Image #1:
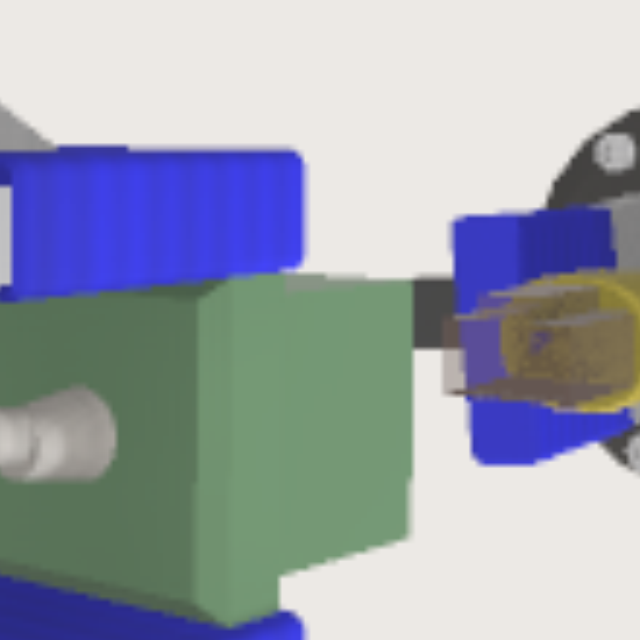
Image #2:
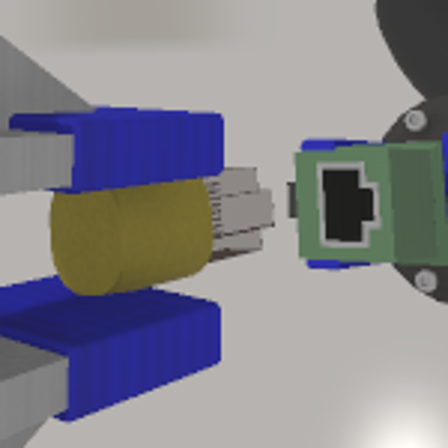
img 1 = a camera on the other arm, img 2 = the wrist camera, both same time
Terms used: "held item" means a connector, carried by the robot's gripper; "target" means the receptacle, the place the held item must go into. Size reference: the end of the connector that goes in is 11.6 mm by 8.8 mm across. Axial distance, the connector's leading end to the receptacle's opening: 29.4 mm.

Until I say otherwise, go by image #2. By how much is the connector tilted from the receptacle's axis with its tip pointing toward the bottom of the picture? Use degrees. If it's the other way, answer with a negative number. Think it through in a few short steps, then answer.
Tip at (241, 207)
30 mm back along its center line: (99, 233)
If it were straight, that would be at (97, 212)
The difference has a component of 20.1 px toward the bottom of the picture
At about 8.54 px/mm, that's 20.1 / 8.54 = 2.4 mm
Its back end leans asin(2.4 / 30) = 5° that way, so its tip points toward the top of the picture
Final answer: -5
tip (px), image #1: (504, 361)
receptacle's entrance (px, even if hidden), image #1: (303, 395)
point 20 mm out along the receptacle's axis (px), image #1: (445, 371)
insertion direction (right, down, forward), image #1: [-0.65, -0.02, -0.76]
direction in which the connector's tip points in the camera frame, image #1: [-0.59, -0.01, -0.81]
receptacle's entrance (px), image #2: (342, 204)
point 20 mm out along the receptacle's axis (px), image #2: (276, 207)
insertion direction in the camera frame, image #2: [0.67, 0.12, 0.73]
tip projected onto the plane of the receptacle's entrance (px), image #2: (342, 204)
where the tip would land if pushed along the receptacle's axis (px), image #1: (304, 395)
